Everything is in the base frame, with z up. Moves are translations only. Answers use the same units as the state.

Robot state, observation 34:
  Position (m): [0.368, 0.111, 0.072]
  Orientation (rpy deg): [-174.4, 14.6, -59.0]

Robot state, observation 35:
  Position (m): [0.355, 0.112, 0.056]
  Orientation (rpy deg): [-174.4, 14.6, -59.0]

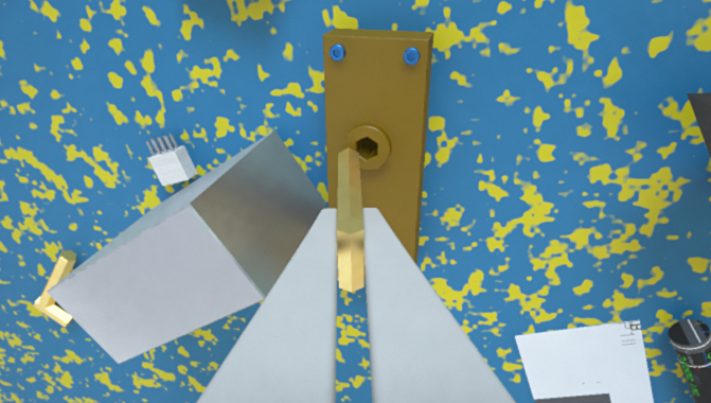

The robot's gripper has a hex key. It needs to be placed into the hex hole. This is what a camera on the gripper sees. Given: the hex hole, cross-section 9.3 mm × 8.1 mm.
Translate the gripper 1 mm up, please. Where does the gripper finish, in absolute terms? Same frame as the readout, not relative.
[0.355, 0.112, 0.057]
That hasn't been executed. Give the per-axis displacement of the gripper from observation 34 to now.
[-0.013, 0.001, -0.016]
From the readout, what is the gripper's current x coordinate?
0.355 m
